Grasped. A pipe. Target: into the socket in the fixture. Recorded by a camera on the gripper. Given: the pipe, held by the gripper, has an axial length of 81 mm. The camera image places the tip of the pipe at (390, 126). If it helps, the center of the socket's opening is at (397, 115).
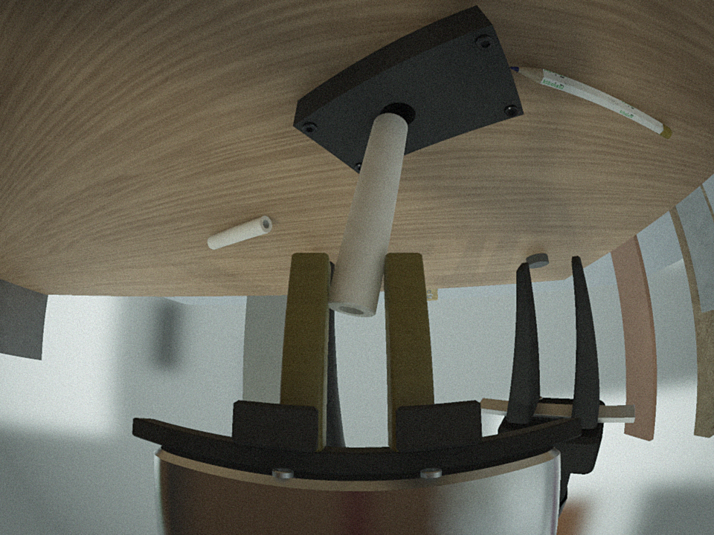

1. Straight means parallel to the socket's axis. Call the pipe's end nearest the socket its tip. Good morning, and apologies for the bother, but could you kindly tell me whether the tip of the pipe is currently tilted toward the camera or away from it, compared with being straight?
Away

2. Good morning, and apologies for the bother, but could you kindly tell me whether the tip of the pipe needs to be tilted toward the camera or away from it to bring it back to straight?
Toward

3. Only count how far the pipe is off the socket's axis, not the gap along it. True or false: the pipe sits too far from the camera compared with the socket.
True

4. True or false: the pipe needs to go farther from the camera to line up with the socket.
False

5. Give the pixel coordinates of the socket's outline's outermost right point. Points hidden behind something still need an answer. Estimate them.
(415, 114)

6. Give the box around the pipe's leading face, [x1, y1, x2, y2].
[373, 113, 407, 139]

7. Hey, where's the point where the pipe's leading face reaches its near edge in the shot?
(389, 113)

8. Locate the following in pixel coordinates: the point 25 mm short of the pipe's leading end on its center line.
(381, 167)

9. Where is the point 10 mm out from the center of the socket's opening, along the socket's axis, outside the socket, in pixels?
(399, 131)

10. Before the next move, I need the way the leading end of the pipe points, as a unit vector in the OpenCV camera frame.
[0.20, -0.91, 0.37]

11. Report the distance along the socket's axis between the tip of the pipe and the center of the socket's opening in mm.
3 mm

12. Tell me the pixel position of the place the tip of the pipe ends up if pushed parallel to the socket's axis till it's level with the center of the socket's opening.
(390, 121)

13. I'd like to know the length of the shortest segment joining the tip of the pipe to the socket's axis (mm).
5
